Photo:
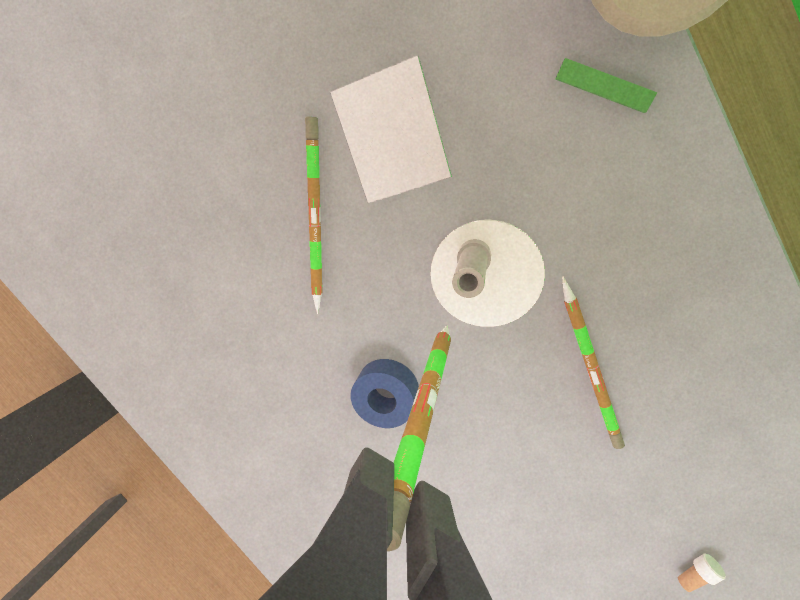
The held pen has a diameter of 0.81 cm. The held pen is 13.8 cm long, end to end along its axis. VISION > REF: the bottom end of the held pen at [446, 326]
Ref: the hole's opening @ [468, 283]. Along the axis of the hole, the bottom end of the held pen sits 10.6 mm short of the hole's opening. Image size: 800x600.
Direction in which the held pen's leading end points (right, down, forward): [0.21, -0.33, 0.92]
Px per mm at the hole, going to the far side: 1.7
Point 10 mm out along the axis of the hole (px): [466, 289]
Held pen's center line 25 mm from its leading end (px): [441, 345]

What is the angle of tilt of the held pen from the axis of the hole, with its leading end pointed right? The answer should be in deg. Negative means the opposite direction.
0.0
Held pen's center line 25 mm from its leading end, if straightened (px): [440, 347]
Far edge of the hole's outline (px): [465, 291]

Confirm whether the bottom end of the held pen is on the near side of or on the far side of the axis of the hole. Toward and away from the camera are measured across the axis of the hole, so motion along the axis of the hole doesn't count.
Far side

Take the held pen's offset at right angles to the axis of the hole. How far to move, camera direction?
23 mm toward the camera.
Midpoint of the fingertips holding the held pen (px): [399, 485]
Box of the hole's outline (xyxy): [458, 274, 477, 292]
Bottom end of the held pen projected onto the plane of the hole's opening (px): [449, 318]
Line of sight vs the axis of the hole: 20.0°

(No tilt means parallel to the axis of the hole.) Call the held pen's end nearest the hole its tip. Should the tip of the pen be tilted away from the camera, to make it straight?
No

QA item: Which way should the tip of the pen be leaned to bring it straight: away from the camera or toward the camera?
The tip should be leaned 2.4° toward the camera.
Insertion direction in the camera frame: [0.22, -0.37, 0.90]
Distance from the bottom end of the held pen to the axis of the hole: 24 mm
